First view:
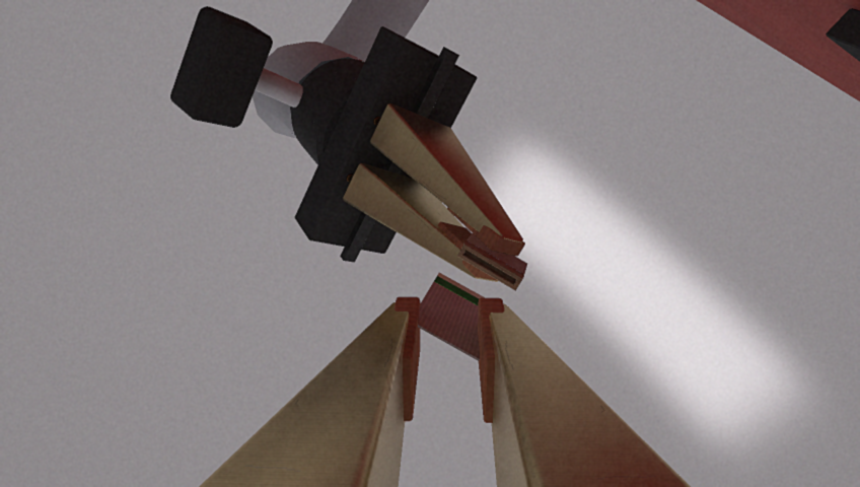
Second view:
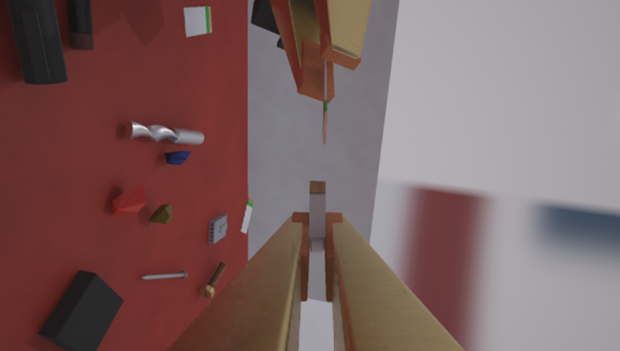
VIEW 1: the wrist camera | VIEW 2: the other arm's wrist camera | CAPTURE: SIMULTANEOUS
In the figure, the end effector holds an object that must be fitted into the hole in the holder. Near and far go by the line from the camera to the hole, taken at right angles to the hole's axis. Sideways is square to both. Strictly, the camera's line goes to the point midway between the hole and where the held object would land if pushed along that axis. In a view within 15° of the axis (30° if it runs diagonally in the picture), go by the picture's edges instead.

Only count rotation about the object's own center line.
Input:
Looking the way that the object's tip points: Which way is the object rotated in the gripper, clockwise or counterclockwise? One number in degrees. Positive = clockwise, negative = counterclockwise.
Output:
27
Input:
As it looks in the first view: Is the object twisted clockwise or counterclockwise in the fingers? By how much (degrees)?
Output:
clockwise, 27°
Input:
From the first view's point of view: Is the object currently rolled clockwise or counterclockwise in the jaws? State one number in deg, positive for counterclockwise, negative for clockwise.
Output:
-27
